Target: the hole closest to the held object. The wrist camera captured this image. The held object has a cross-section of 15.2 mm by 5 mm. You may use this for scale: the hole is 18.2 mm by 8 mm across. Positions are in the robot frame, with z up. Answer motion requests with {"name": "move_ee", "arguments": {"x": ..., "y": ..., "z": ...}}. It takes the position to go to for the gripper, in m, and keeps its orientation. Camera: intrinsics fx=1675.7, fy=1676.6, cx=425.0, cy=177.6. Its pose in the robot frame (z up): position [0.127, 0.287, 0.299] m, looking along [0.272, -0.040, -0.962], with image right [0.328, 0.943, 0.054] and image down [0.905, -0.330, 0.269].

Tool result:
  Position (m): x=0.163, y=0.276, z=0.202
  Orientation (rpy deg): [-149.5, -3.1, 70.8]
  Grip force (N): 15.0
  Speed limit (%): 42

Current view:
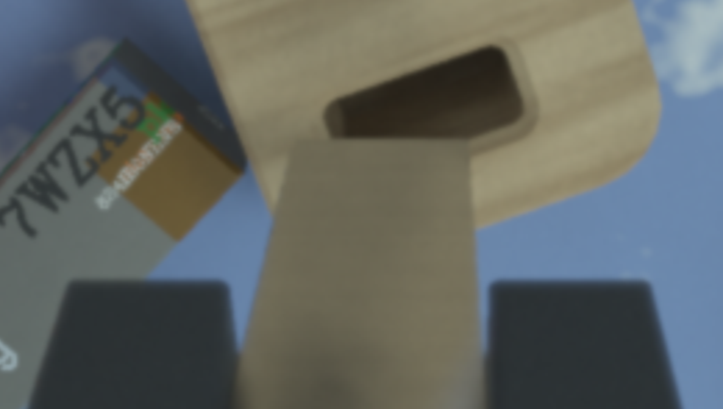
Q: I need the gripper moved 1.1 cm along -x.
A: {"name": "move_ee", "arguments": {"x": 0.152, "y": 0.276, "z": 0.202}}
